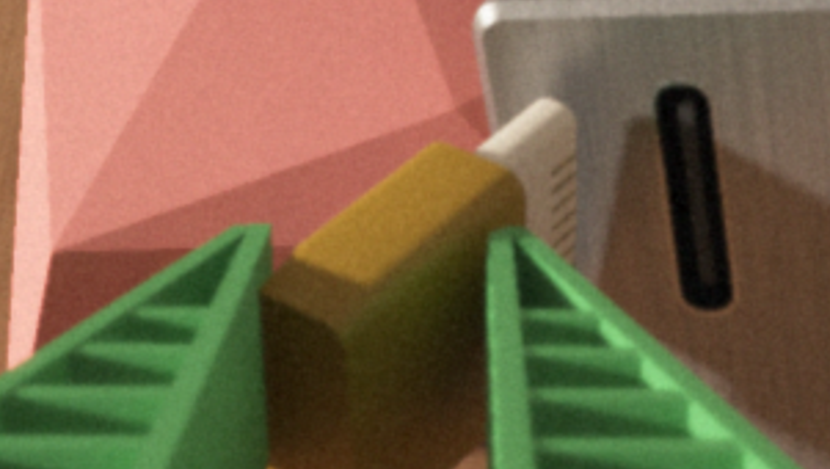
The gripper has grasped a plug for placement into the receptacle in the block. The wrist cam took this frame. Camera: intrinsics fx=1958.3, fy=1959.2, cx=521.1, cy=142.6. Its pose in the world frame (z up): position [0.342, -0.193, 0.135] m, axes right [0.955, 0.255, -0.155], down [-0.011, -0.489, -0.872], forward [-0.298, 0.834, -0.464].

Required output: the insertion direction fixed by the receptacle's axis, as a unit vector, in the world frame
[0.00, 1.00, 0.00]
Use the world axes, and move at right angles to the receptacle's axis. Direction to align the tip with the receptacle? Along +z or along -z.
-z
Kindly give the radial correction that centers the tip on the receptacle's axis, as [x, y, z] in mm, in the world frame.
[11.3, 0.0, -1.4]
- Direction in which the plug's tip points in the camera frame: [0.57, -0.46, 0.68]
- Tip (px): (557, 208)
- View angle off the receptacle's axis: 33°
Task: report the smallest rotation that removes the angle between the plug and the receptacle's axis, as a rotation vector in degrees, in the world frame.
[0, 0, 20]
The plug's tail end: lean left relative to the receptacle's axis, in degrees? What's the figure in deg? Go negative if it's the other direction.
18
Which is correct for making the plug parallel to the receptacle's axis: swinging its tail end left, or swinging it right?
Right
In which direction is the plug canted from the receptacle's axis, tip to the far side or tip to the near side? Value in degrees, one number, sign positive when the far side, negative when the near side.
-9
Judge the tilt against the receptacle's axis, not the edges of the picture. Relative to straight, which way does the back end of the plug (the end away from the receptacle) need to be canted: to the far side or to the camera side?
Camera side
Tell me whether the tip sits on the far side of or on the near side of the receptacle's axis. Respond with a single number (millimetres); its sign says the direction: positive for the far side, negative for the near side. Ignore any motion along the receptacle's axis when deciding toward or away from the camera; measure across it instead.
3.7
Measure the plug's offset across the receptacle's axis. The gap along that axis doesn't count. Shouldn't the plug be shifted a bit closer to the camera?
Yes
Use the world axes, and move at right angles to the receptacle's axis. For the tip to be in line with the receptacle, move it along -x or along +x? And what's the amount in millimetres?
11.3 mm +x
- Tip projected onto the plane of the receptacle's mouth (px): (566, 187)
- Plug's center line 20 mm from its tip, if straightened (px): (495, 341)
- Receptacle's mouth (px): (695, 201)
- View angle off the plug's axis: 48°
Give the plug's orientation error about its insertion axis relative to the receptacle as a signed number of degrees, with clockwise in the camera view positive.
10°
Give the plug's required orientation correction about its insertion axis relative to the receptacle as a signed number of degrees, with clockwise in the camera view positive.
-10°
